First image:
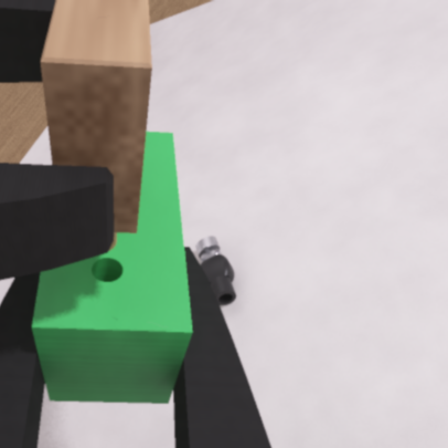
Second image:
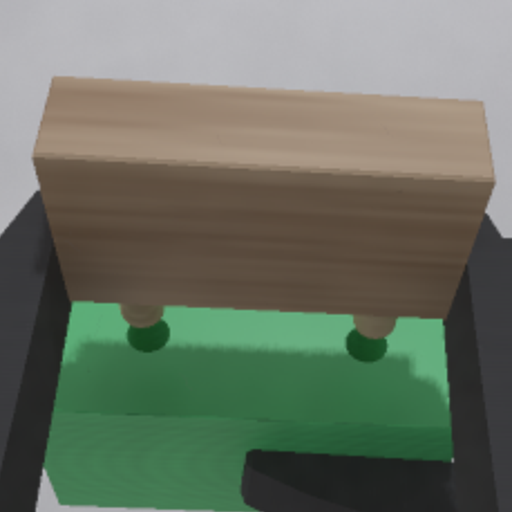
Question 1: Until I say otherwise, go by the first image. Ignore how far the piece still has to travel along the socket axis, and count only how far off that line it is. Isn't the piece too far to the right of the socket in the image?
No
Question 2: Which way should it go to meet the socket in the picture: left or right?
Right
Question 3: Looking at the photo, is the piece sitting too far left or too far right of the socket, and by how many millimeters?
Too far left, 1.6 mm
